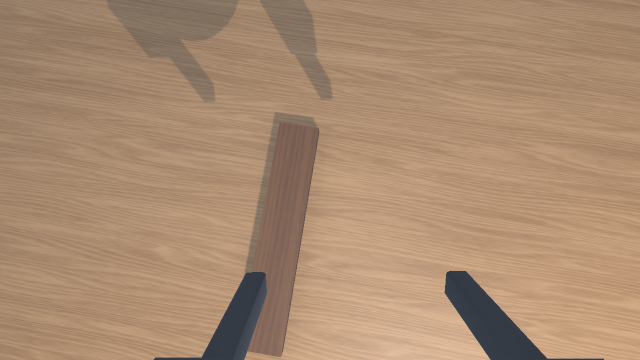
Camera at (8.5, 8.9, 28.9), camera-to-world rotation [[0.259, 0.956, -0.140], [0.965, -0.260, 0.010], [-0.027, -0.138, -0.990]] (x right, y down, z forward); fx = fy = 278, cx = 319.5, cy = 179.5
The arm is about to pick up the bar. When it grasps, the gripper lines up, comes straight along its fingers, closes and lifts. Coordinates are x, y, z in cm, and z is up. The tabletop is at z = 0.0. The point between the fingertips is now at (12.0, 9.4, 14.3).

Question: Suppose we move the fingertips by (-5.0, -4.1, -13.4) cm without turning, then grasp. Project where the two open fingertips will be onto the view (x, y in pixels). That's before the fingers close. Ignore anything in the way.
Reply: (244, 214) and (333, 213)

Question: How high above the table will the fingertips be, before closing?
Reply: 0.9 cm

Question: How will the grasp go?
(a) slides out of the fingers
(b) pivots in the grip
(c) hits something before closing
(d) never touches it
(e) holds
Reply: e
